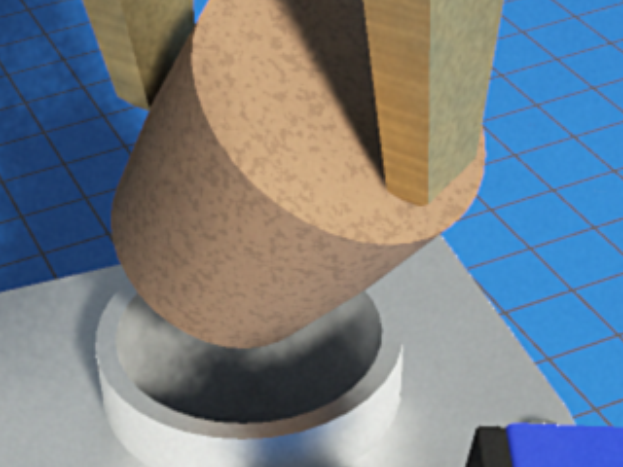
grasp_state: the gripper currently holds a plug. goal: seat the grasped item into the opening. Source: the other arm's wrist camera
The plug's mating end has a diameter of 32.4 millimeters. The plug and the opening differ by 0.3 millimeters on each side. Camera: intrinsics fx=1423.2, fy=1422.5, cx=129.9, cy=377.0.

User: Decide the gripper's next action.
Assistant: Tilt the plug's tail end 27.1 deg left and 21.7 deg to the far side, pivoting on its leading end. Move the plug 3 mm right and 3 mm to the near side. Then slide it straight in.
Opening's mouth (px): [247, 330]
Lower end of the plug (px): [220, 242]
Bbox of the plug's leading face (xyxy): [111, 143, 322, 347]
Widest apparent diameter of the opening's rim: 266 px
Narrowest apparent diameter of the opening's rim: 172 px
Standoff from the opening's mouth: 12 mm
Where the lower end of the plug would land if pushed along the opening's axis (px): [224, 315]
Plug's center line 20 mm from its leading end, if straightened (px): [210, 99]
